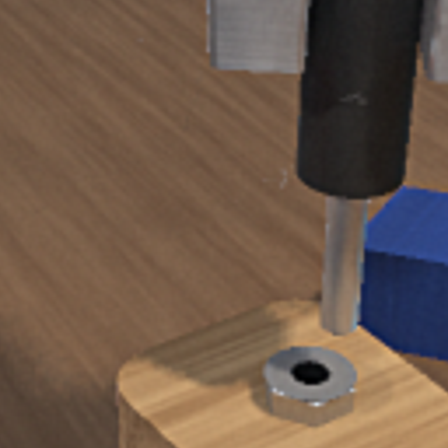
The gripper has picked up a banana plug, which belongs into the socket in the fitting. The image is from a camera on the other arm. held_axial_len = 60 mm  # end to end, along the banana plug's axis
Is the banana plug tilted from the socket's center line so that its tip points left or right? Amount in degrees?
Right, 1 deg
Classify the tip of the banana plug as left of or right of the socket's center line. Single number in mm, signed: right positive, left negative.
2.5
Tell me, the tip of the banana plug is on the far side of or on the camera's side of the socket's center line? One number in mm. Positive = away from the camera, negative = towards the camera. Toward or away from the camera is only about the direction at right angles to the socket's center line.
-0.6
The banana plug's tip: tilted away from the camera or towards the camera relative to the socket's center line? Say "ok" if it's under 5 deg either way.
ok
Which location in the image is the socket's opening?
[310, 373]
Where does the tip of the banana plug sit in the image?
[338, 328]
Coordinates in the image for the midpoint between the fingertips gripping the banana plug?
[361, 46]
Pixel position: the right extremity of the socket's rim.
[330, 375]
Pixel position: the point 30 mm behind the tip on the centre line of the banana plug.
[359, 52]
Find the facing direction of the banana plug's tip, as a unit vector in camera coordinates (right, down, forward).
[-0.06, 0.75, 0.65]
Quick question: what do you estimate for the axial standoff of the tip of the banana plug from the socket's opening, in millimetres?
6.5 mm
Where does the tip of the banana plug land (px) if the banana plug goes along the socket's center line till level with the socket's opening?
[333, 378]
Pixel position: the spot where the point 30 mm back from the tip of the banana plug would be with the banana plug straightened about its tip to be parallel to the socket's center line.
[364, 57]
